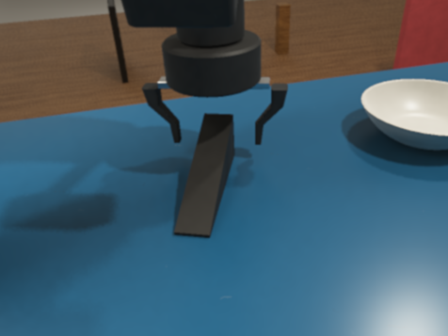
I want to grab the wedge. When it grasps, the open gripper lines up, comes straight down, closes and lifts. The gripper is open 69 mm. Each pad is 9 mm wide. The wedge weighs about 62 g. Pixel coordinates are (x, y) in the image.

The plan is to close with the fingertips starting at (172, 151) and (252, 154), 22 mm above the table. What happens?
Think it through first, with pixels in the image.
Way in: clear.
The fingers overlap it by 10 mm from their tips.
Width at the pads: 26 mm
Once gripped, the pads press on it head-on.
Weight: about 62 g
Center of mass: (211, 164), 6 mm horizontally from the middle of where it's gripped
The pads can hold that.
Answer: It's held firmly, and lifts cleanly.
